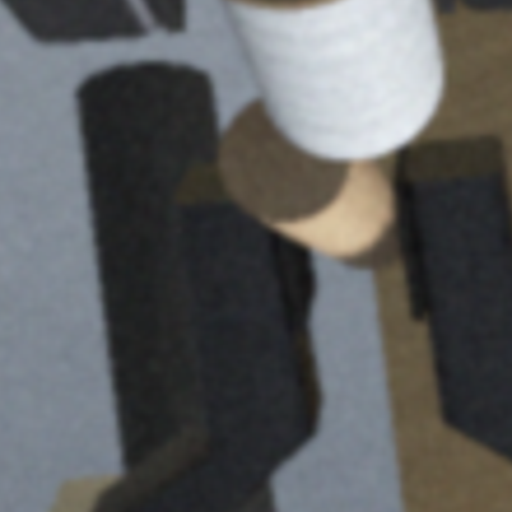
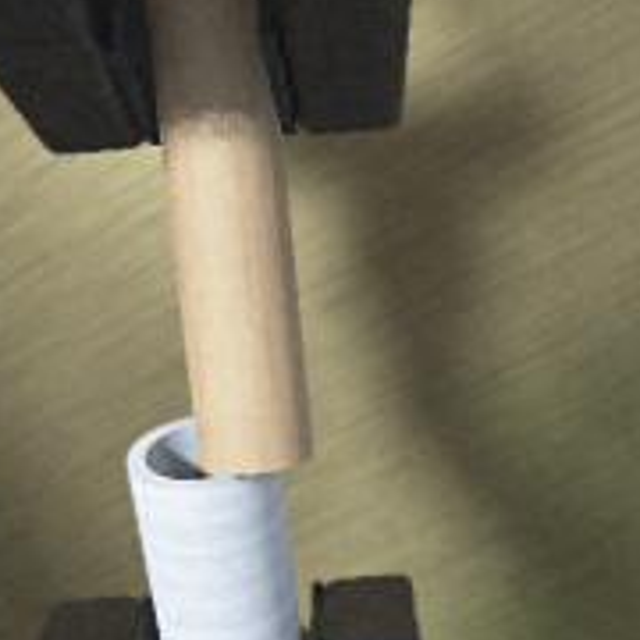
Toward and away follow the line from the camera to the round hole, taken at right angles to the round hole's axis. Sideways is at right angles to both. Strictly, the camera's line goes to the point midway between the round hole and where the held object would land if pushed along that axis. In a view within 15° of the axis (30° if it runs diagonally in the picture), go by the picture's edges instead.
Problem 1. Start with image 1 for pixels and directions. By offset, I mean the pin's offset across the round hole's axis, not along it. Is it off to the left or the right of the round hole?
left
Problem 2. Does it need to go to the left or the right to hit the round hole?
right
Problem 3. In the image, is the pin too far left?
Yes
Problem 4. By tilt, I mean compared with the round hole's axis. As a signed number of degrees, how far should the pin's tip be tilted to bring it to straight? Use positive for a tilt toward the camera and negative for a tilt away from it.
-16°
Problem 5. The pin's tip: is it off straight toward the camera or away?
Toward, by 16°.
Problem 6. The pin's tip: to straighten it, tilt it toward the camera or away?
Away, by 16°.
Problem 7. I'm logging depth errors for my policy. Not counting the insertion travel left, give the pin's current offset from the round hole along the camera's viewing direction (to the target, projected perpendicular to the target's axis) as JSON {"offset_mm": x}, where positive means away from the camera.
{"offset_mm": -3.8}
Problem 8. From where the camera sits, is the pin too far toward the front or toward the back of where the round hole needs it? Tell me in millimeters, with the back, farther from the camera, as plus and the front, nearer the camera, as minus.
-3.8 mm
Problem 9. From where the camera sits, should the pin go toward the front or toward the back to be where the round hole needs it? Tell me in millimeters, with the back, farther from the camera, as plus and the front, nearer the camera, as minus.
+3.8 mm
